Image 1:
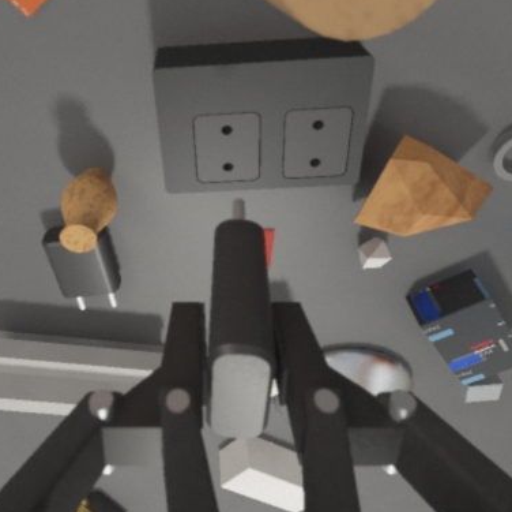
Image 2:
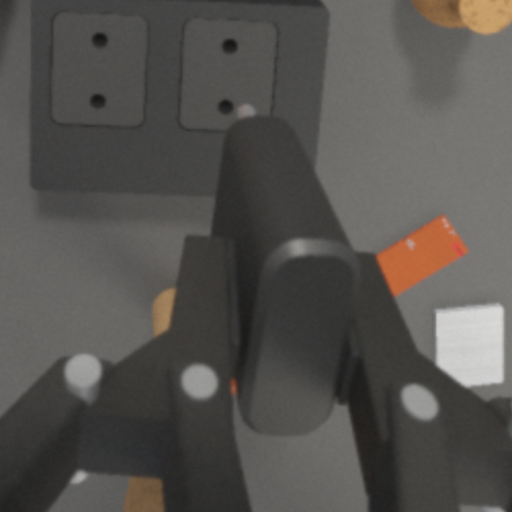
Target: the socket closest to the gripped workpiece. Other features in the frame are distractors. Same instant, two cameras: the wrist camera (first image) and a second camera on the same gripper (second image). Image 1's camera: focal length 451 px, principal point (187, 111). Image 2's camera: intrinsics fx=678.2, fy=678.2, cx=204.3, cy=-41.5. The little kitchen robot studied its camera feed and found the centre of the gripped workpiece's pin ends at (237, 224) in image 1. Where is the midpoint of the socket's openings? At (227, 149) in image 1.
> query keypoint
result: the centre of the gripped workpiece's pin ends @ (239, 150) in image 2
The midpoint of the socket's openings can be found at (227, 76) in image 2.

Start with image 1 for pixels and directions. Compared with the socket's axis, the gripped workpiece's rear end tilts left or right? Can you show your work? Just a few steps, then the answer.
Tip at (237, 224)
50 mm back along its center line: (238, 365)
If it were straight, that would be at (255, 368)
The difference has a component of 16.7 px left
At about 4.13 px/mm, that's 16.7 / 4.13 = 4.0 mm
Its rear end leans asin(4.0 / 50) = 5° that way, so its tip points right
So: left
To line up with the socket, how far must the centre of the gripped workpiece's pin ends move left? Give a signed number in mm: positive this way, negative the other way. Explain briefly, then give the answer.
Tip at (237, 224), socket at (227, 149)
Gap along the axis ≈ 46.4 mm
Pushed straight in, it lands at (227, 149)
Its miss has a component of 0.0 px right
Scale that way ≈ 2.33 px/mm
Offset = 0.0 / 2.33 = 0.0 mm
So: 0.0
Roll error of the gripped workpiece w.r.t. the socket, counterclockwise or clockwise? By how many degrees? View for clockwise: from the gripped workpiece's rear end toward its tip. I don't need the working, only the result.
clockwise, 4°
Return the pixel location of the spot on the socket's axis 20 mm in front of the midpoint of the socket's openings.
(231, 177)
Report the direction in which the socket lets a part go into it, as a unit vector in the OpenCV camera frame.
[0.01, -0.48, 0.88]
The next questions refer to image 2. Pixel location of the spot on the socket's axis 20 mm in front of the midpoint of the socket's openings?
(232, 104)
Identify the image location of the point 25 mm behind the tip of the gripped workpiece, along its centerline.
(259, 215)
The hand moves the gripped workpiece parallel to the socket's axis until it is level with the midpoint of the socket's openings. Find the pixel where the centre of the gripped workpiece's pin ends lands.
(227, 76)
